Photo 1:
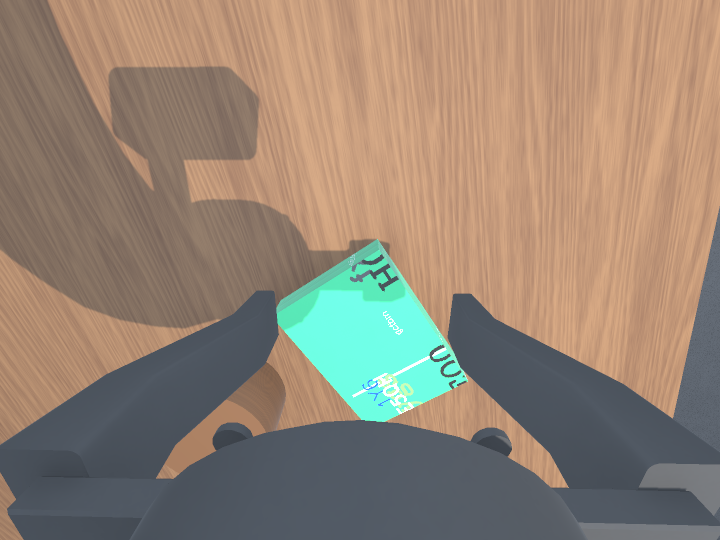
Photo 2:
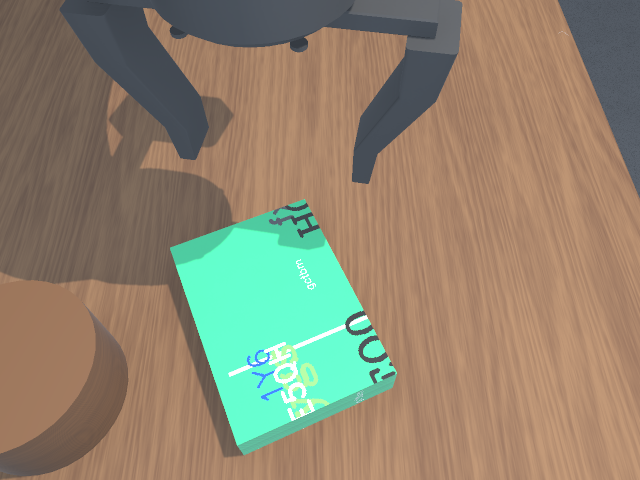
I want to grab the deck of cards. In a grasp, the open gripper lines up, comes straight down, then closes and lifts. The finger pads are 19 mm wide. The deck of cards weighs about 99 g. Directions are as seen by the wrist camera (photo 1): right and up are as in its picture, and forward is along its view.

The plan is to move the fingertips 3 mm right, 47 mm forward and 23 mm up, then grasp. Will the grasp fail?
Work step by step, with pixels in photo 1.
Open fingertips: (307, 257) and (431, 259)
Their height above the table: 12 mm
Way in: clear.
The fingers overlap it by 7 mm from their tips.
They meet a corner or a slope.
That's too steep for friction to hold.
Answer: Yes
